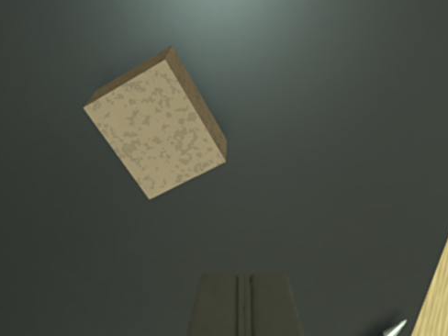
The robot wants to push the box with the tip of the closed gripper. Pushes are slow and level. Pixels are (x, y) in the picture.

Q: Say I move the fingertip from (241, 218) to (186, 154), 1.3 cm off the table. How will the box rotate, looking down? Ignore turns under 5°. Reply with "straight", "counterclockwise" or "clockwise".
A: straight
